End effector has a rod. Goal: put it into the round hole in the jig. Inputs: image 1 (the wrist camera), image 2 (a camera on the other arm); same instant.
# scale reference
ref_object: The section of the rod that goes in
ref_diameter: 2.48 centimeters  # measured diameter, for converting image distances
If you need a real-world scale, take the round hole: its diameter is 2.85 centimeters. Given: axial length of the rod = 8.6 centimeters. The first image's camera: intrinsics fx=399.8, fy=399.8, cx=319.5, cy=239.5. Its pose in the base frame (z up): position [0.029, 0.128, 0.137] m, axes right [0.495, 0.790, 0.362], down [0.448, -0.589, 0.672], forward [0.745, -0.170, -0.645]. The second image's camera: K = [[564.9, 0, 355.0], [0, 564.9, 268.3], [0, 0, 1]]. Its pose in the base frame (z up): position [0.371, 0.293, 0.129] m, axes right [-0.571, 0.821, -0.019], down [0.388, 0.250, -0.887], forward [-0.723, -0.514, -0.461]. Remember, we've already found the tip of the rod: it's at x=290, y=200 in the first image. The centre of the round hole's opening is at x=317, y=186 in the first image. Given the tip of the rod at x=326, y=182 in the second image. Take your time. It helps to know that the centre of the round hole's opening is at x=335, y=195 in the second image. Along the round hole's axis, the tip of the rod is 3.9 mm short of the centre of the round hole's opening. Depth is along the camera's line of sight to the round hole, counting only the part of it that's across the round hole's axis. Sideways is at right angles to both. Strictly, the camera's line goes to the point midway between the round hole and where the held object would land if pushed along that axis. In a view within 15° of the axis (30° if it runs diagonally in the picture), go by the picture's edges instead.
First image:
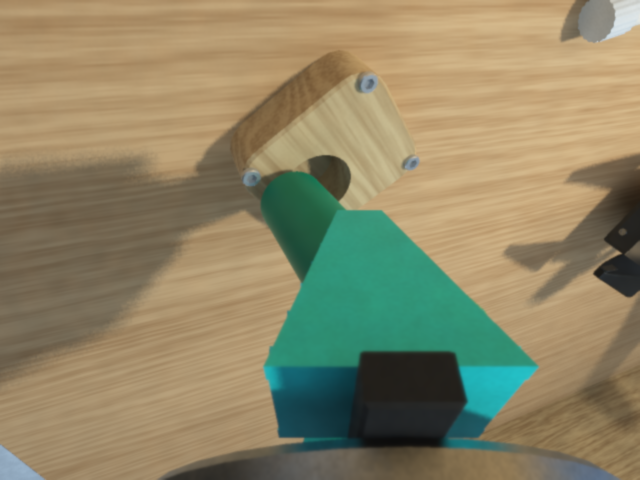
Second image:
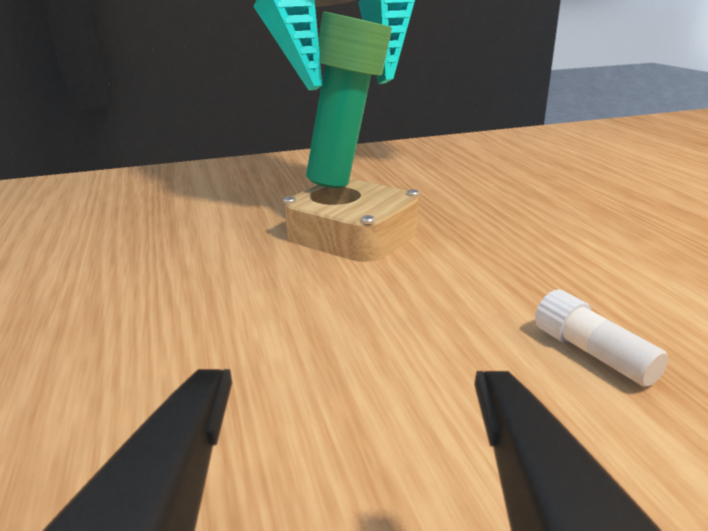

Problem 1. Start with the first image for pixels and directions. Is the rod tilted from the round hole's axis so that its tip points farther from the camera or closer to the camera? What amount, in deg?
Farther, 12 deg
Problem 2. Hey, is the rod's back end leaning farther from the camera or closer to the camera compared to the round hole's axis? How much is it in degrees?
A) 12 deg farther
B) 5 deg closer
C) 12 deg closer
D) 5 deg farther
C
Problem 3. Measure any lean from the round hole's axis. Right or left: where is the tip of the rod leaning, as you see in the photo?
left
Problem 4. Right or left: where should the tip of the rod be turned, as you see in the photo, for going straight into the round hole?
right
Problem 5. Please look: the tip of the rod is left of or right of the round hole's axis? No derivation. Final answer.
Left
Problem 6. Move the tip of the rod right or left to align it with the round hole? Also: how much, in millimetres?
Right, 11.7 mm
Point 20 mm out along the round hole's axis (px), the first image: x=337, y=218
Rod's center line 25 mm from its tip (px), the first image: x=314, y=231
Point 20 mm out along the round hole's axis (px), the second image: x=333, y=160
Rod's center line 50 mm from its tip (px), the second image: x=343, y=92
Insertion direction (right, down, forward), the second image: [0.02, 0.89, 0.46]
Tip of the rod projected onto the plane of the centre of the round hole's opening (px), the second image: x=327, y=188
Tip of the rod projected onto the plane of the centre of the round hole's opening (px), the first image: x=287, y=194
